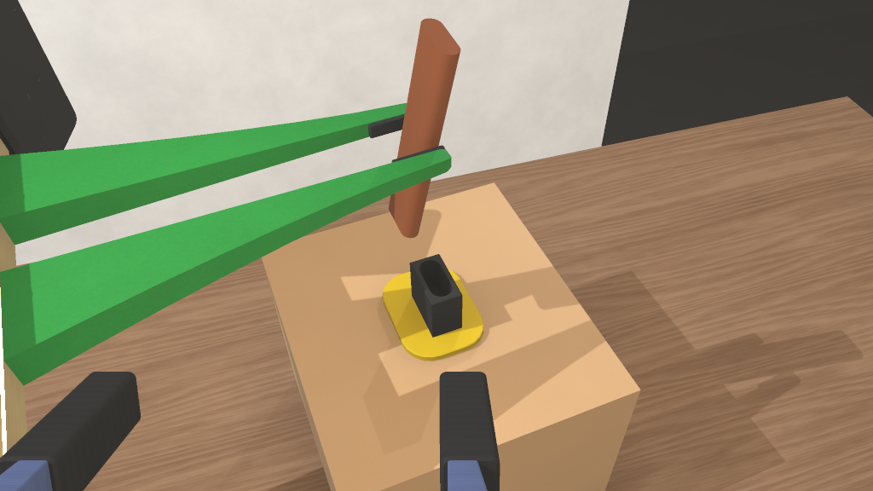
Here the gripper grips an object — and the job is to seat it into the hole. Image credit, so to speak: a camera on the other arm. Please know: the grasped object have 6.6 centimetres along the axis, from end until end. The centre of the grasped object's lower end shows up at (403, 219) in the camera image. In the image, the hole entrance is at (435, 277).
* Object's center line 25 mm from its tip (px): (415, 160)
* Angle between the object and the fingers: 98 deg
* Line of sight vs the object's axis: 44 deg
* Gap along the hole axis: 31.9 mm
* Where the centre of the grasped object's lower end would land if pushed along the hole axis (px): (407, 286)

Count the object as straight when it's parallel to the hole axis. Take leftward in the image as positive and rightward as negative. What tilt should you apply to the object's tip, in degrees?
-11°

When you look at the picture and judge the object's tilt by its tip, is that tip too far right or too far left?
The tip is too far left.

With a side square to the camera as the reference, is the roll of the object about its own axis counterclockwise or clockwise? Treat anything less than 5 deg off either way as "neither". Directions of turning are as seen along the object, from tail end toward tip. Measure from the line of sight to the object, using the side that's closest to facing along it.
Counterclockwise

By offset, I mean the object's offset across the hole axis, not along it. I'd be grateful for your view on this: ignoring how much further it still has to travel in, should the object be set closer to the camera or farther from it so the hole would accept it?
farther

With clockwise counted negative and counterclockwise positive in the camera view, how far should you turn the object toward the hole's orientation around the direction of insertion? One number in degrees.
-3°

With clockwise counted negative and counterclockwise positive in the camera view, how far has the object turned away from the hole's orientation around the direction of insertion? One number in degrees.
+3°

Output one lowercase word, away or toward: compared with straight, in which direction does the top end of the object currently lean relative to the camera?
toward

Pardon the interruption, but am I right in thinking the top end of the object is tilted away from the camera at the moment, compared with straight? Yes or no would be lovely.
No
